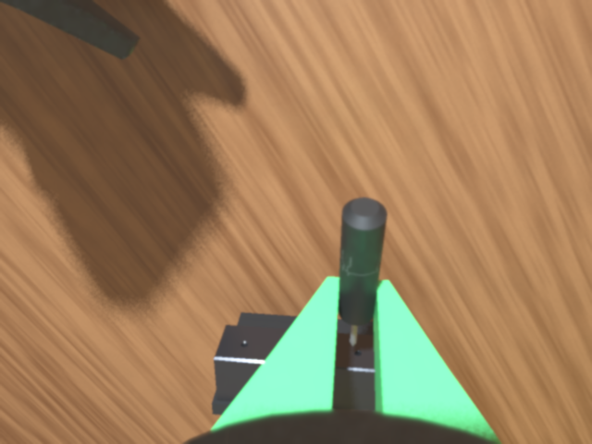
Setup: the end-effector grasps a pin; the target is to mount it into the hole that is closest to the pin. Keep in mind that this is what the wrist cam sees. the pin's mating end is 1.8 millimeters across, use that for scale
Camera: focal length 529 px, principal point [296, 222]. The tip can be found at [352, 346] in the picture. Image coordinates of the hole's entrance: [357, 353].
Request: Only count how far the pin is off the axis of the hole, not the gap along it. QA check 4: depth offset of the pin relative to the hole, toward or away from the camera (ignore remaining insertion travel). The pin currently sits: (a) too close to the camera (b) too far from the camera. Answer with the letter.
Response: a
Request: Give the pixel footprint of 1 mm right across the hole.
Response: 3.1
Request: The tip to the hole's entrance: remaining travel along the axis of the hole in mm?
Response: 7.8 mm
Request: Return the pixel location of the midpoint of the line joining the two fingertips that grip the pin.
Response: [356, 295]
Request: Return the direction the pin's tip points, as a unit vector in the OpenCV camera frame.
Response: [0.03, 0.69, 0.73]
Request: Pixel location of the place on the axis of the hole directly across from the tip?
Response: [359, 334]
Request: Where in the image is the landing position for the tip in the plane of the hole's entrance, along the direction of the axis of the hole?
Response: [351, 365]
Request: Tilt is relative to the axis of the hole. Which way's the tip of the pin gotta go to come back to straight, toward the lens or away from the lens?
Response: Toward
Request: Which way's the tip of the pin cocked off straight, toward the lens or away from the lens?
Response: Away
